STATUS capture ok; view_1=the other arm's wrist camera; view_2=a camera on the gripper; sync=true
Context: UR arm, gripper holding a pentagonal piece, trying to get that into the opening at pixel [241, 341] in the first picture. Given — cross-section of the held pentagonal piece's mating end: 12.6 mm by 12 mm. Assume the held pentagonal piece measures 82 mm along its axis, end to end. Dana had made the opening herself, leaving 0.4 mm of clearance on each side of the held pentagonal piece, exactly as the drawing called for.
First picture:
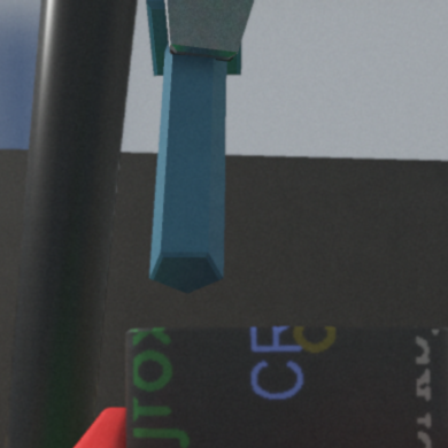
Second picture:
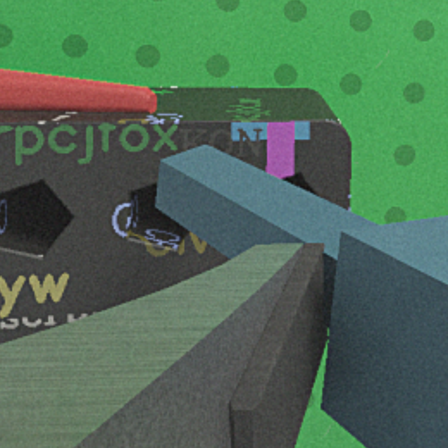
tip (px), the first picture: (185, 274)
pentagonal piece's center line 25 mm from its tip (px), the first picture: (190, 161)
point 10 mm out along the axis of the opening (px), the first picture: (240, 280)
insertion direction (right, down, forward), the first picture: [0.01, 1.00, -0.05]
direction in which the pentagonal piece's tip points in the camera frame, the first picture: [-0.03, 0.86, -0.51]
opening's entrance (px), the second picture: (163, 213)
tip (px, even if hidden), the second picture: (188, 180)
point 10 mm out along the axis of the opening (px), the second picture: (155, 229)
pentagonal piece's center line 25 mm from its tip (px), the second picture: (259, 221)
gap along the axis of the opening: 12 mm
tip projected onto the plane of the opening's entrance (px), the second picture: (195, 166)
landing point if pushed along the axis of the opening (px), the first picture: (186, 343)
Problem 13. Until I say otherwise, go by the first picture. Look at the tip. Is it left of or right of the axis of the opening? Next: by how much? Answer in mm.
9 mm left
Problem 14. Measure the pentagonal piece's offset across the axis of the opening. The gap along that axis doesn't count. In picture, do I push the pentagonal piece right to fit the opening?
Yes
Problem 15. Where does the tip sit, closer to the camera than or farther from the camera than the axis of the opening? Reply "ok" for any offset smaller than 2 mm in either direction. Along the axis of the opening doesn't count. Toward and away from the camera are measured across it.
farther
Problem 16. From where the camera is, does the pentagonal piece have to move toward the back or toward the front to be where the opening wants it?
front
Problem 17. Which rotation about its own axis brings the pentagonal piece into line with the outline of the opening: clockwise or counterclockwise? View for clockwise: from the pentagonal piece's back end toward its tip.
counterclockwise
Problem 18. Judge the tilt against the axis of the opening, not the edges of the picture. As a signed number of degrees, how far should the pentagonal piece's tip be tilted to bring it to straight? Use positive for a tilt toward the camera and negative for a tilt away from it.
-28°
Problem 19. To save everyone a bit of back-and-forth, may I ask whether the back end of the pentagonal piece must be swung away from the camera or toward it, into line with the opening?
Toward
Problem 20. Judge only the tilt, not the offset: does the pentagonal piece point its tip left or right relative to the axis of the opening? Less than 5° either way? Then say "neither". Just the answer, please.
neither
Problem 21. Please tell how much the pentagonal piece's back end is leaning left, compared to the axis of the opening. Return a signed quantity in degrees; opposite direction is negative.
-1
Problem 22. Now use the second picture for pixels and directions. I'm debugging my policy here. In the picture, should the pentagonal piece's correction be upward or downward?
Downward
